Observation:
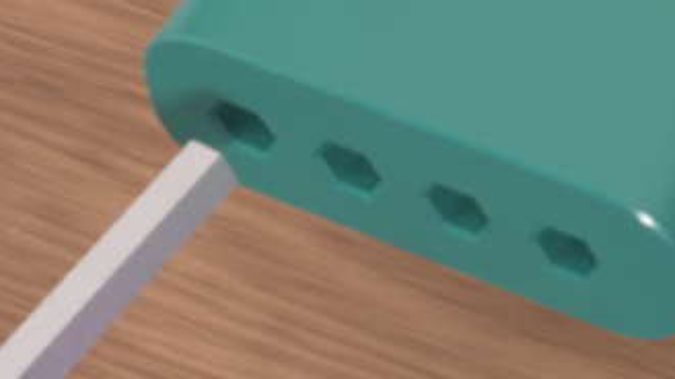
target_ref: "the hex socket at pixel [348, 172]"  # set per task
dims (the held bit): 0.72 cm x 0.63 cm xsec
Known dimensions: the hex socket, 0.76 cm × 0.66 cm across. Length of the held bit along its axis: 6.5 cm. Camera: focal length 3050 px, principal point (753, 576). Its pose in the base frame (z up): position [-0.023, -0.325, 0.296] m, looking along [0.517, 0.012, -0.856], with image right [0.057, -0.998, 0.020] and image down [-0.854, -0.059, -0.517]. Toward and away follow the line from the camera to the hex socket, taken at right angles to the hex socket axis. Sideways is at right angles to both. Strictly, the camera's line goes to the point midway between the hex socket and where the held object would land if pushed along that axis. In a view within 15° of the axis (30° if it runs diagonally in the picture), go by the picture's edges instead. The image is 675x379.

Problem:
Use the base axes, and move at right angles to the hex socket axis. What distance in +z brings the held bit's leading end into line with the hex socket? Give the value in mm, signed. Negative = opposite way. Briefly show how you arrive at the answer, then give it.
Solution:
Move right ≈ 11.8 mm, along [-0.33, -0.83, -0.44]
Move away from the camera ≈ 1.9 mm, along [0.16, 0.41, -0.90]
z: 11.8 × -0.44 + 1.9 × -0.9 = -6.9 mm
=> -6.9
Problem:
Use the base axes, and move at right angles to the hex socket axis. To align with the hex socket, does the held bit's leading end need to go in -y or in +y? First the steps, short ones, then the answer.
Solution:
Move right ≈ 11.8 mm, along [-0.33, -0.83, -0.44]
Move away from the camera ≈ 1.9 mm, along [0.16, 0.41, -0.90]
y: 11.8 × -0.83 + 1.9 × 0.41 = -9.0 mm
=> -y
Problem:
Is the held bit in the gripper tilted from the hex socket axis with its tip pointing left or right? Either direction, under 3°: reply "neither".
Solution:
Right
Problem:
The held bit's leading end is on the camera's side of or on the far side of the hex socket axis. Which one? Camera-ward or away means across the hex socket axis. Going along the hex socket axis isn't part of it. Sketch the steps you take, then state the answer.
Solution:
Tip at (212, 165), hex socket at (348, 172)
Gap along the axis ≈ 9.9 mm
Pushed straight in, it lands at (260, 97)
Its miss has a component of 9.5 px towards the camera
Scale that way ≈ 4.93 px/mm
Offset = 9.5 / 4.93 = 1.9 mm
=> Camera's side
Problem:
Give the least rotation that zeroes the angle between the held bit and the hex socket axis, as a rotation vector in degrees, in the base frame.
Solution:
[-1, -3, 5]
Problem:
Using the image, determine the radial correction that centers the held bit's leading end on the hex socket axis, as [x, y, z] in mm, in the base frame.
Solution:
[-3.6, -9.0, -7.0]
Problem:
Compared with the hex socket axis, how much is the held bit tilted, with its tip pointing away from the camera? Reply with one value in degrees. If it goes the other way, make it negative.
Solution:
1
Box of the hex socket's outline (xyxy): [318, 147, 378, 196]
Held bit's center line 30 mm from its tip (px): (32, 363)
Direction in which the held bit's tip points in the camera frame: [0.49, -0.71, 0.50]
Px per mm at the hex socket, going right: 9.7
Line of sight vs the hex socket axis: 59°
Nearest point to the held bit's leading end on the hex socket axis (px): (302, 239)
